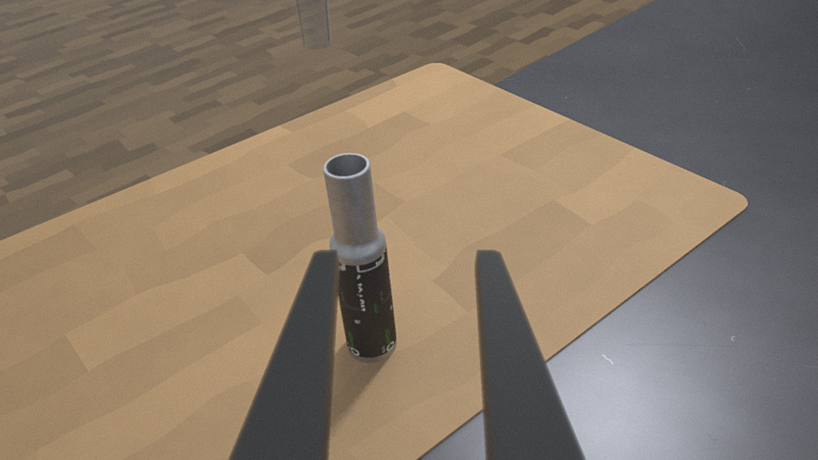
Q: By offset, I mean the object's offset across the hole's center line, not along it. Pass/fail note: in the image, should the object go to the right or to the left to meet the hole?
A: To the right

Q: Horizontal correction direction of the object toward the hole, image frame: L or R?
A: R

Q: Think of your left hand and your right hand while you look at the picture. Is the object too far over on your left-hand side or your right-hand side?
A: It's too far over on the left-hand side.
